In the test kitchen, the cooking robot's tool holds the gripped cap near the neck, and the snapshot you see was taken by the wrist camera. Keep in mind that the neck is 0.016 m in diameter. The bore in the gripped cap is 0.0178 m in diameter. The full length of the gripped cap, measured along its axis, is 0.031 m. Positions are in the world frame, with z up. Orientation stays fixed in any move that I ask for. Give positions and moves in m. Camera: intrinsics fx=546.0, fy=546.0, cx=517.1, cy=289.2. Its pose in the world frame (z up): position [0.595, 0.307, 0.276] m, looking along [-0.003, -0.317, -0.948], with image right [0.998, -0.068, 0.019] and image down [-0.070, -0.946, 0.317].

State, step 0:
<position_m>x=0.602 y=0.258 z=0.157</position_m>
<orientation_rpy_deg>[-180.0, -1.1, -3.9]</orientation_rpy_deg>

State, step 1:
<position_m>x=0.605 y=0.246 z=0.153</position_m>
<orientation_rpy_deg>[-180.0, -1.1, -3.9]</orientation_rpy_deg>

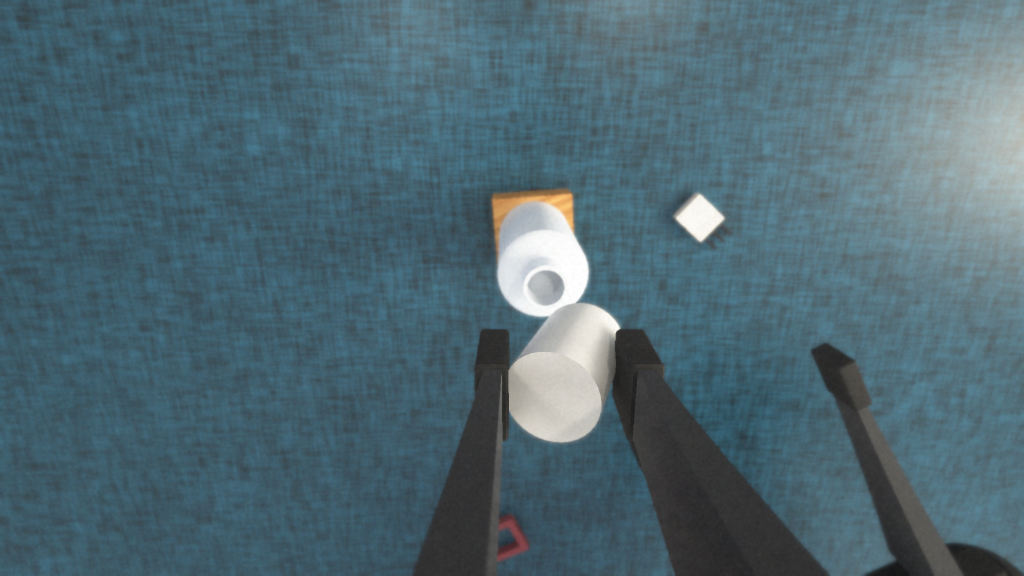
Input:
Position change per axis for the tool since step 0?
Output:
x=0.003 y=-0.012 z=-0.004

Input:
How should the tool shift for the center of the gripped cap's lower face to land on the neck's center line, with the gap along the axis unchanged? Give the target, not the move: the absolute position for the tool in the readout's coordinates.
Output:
x=0.598 y=0.248 z=0.153
